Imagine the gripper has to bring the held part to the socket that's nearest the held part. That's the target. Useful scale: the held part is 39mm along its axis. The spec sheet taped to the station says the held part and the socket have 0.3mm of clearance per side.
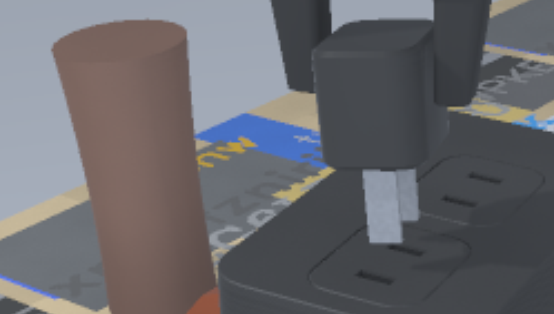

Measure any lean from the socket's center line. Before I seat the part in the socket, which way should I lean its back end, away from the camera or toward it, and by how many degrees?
Toward the camera, by 8 degrees.
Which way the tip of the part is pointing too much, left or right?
It points too much to the right.
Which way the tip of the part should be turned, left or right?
It should be turned to the left.
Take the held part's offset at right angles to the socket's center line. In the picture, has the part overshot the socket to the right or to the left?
It has overshot to the right.
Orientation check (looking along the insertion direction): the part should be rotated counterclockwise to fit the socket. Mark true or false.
False
